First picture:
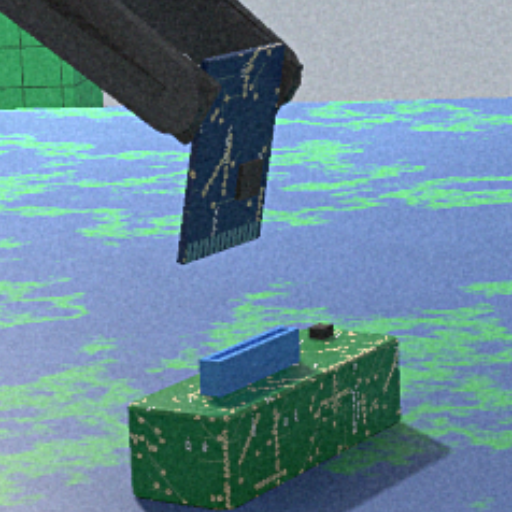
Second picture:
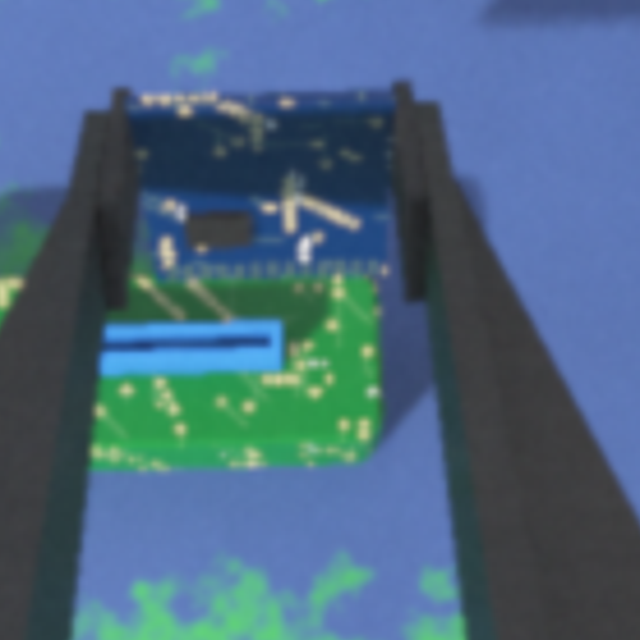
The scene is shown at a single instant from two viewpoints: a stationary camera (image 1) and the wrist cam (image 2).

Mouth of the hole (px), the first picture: (250, 343)
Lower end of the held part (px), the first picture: (218, 250)
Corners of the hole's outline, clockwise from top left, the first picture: (208, 358), (281, 327), (290, 328), (217, 359)
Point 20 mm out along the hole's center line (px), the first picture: (245, 244)
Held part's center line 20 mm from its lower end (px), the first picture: (231, 149)
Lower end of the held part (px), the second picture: (270, 272)
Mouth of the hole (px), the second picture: (164, 342)
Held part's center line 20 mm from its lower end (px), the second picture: (266, 190)
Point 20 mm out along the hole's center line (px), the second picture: (151, 303)
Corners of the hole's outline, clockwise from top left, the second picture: (58, 337), (270, 332), (270, 347), (58, 353)
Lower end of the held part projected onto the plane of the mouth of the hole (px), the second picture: (274, 318)
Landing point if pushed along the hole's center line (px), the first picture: (224, 361)
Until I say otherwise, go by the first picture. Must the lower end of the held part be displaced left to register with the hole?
No
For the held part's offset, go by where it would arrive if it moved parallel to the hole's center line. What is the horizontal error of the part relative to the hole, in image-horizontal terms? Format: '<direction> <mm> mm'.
left 5 mm
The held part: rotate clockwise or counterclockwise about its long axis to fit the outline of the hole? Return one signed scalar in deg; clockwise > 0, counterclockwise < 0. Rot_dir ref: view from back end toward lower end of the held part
0
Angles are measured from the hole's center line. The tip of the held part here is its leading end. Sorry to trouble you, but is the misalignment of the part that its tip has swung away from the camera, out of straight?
Yes
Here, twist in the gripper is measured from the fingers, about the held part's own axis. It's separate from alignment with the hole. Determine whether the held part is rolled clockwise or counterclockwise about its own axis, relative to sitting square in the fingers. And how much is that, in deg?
0 degrees
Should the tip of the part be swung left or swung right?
It should be swung right.
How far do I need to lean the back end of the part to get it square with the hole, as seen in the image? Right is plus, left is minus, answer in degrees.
-10°
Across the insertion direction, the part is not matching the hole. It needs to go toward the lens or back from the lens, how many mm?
Back from the lens, 14 mm.
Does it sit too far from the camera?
No.
